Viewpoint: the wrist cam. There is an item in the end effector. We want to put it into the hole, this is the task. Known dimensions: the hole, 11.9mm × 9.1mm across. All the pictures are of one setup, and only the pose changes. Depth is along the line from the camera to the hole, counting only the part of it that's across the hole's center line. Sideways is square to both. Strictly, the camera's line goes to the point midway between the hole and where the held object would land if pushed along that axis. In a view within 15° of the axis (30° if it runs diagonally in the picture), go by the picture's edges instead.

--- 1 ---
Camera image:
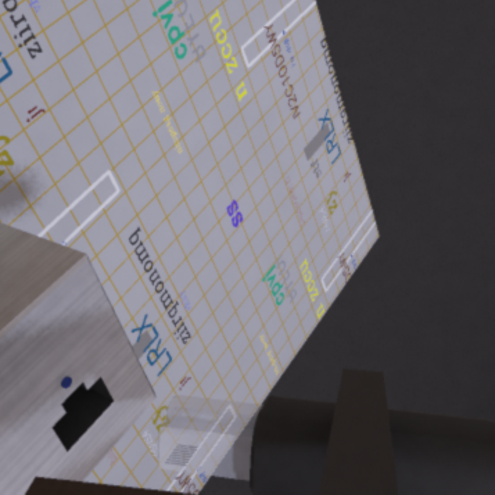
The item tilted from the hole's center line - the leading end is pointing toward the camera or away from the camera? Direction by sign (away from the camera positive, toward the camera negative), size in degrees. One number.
-20.5
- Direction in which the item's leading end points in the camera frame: [-0.98, -0.05, 0.20]

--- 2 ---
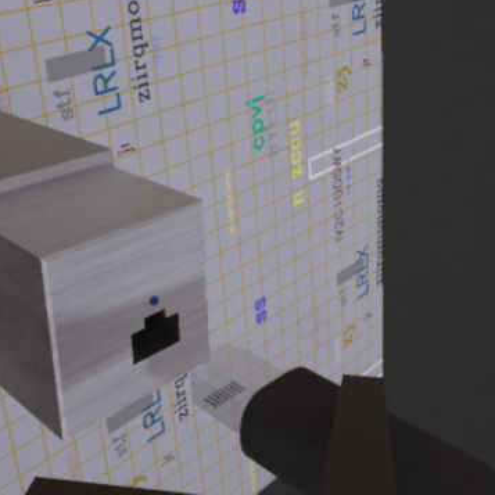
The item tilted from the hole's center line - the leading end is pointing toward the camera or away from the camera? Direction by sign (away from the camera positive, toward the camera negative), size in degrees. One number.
0.0
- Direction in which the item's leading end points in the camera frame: [-0.70, -0.21, 0.68]

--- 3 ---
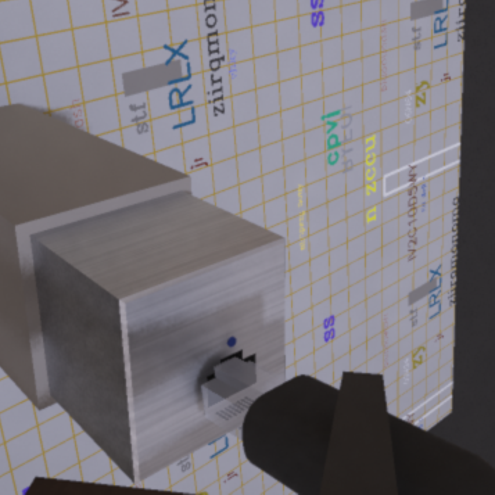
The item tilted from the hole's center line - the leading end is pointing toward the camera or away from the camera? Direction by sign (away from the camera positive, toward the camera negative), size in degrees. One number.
5.6
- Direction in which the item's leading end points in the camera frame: [-0.62, -0.11, 0.77]

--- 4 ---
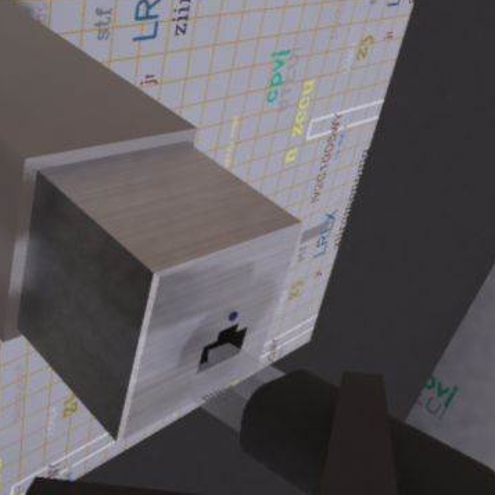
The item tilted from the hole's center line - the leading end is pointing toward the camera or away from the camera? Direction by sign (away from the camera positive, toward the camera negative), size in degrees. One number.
12.8
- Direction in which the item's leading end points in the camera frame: [-0.70, -0.21, 0.68]

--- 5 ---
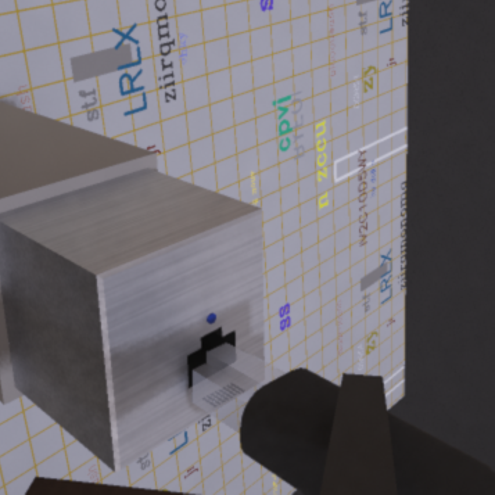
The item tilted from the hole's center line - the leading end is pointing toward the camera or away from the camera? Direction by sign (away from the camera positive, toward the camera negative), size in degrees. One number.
0.0
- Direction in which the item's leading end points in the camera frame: [-0.70, -0.21, 0.68]

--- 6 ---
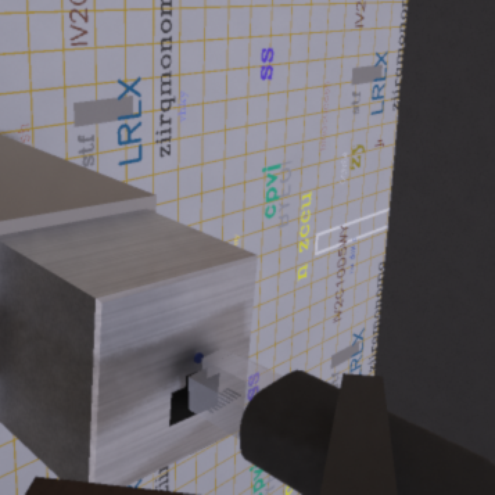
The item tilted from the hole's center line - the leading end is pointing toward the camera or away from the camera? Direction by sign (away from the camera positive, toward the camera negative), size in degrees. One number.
-0.6
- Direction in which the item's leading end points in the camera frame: [-0.72, -0.18, 0.66]

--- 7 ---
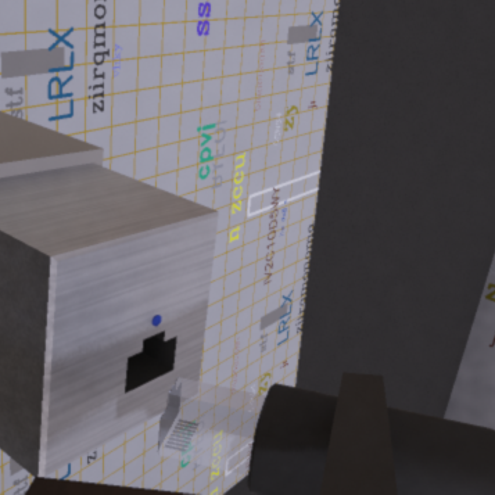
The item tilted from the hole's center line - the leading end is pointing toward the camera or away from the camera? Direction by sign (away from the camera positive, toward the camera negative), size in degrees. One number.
-19.7
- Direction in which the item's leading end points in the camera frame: [-0.97, -0.15, 0.20]

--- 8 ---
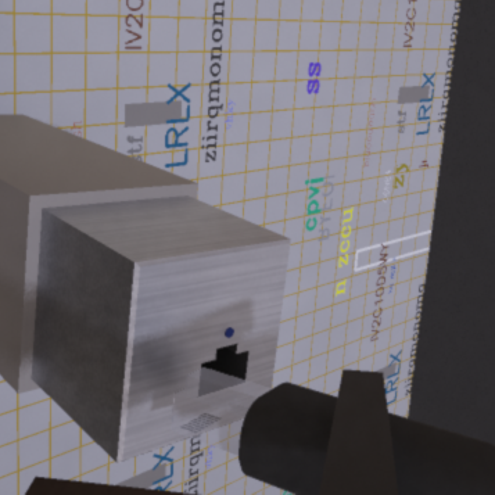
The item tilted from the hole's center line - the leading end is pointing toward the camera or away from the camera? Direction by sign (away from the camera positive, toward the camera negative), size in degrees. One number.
-11.0
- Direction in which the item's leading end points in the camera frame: [-0.85, -0.11, 0.52]
